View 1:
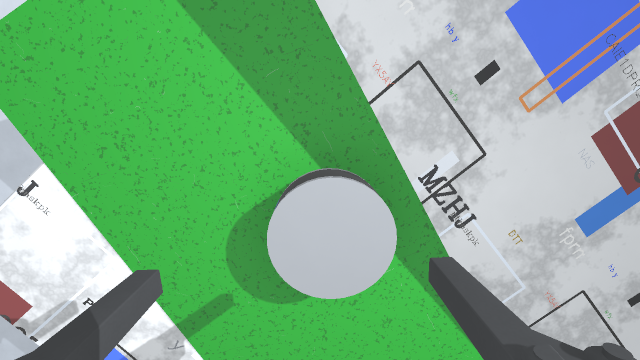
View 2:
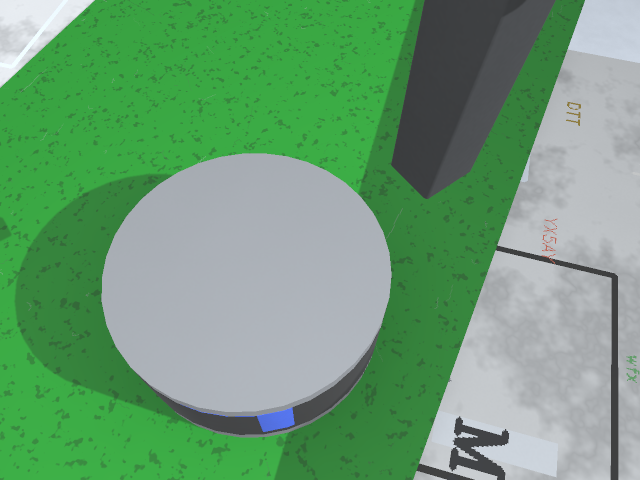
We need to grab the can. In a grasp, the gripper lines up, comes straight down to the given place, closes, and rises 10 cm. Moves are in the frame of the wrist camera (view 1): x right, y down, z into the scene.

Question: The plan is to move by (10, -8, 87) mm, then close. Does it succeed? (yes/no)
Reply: yes

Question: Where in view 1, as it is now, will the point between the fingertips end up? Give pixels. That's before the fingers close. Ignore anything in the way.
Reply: (321, 221)

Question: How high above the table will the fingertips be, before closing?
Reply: 21 mm

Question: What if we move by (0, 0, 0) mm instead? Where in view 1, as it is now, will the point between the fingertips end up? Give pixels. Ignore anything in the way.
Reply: (295, 275)

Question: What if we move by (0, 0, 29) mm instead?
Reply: (299, 255)

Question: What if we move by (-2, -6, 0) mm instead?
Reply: (289, 261)

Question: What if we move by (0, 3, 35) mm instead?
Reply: (301, 258)
